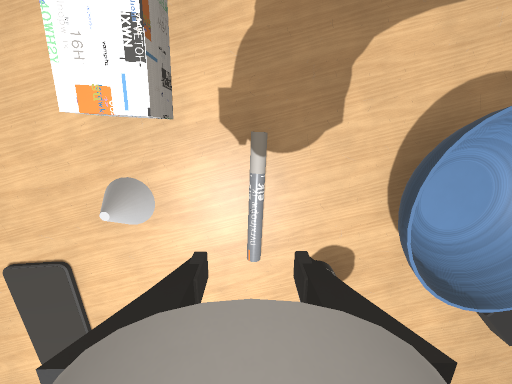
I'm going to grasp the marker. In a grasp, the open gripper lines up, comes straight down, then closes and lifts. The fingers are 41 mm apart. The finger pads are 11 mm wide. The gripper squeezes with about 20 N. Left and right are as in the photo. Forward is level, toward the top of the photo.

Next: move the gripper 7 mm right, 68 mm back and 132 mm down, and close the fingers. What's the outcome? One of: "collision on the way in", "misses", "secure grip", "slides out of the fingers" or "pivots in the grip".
secure grip

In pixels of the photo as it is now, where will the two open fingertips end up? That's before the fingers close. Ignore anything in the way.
[239, 248] and [275, 247]

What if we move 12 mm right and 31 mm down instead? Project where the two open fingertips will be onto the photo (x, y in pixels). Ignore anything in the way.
[237, 234] and [303, 234]

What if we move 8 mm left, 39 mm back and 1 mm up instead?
[197, 331] and [275, 330]

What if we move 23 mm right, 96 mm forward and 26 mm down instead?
[256, 54] and [341, 56]

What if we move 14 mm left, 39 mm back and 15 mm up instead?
[175, 357] and [265, 355]
